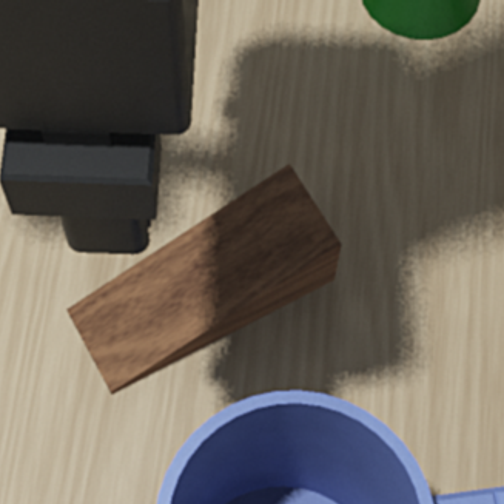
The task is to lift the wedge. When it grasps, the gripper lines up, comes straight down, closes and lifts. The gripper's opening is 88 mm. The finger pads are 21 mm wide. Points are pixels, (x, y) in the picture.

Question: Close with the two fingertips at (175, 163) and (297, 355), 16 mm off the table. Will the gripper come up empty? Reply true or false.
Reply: false
